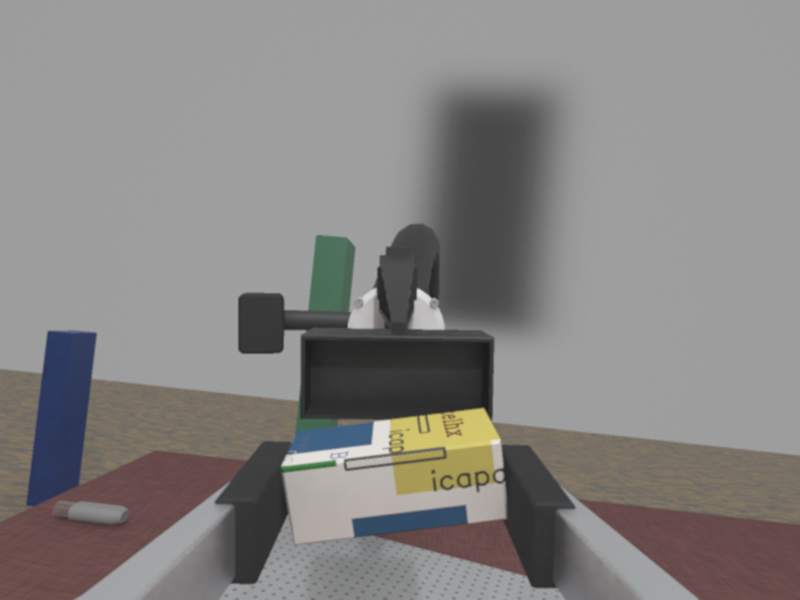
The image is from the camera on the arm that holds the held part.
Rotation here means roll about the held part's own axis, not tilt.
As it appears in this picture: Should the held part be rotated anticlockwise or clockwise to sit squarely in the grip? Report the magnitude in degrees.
Clockwise, 8°

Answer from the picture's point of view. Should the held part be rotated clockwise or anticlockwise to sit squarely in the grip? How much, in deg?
Clockwise, 8°

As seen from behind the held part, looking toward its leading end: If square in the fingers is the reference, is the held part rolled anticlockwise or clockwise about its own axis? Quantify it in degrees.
Anticlockwise, 8°

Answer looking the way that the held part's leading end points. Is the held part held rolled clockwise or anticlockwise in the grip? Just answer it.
Anticlockwise
